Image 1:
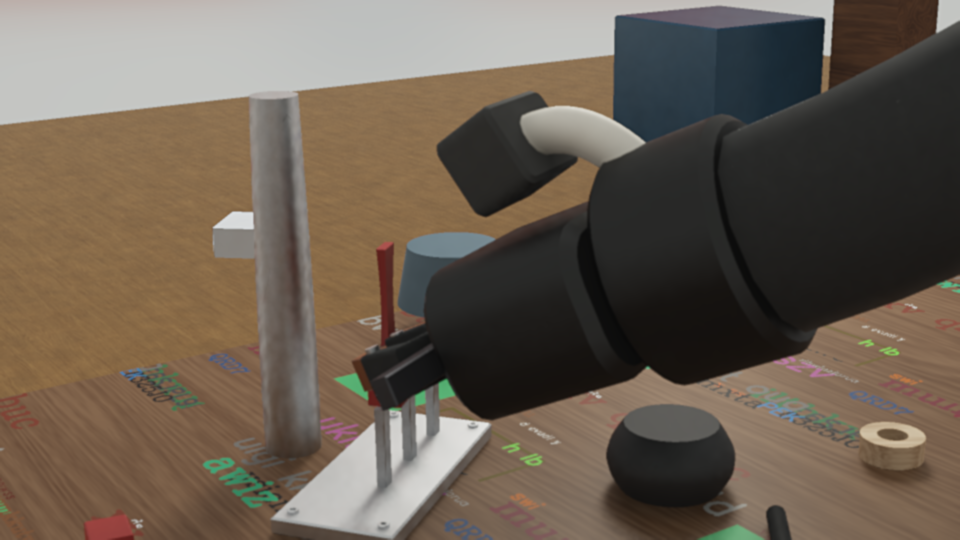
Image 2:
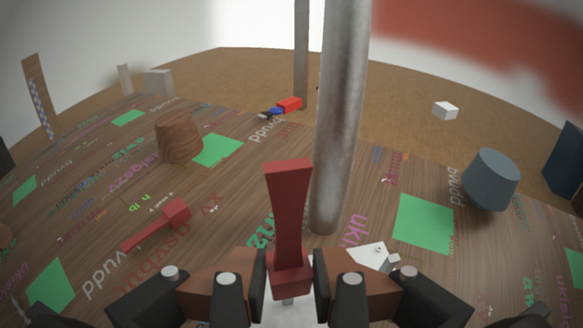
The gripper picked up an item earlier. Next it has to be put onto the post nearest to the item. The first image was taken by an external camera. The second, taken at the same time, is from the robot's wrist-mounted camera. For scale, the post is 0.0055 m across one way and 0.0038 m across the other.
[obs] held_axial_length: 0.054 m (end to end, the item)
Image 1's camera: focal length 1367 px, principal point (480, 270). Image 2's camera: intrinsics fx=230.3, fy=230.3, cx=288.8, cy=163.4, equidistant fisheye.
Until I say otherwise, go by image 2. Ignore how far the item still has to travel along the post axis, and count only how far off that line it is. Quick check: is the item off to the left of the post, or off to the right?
It's off to the right.
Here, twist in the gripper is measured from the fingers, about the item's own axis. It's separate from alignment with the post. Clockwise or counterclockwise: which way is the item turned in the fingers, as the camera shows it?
counterclockwise
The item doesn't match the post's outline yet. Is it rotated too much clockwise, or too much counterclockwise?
It's rotated too much counterclockwise.
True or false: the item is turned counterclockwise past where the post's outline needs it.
True
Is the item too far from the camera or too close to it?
Too close to the camera, by 3 mm.
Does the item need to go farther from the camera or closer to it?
Farther from the camera, by 3 mm.
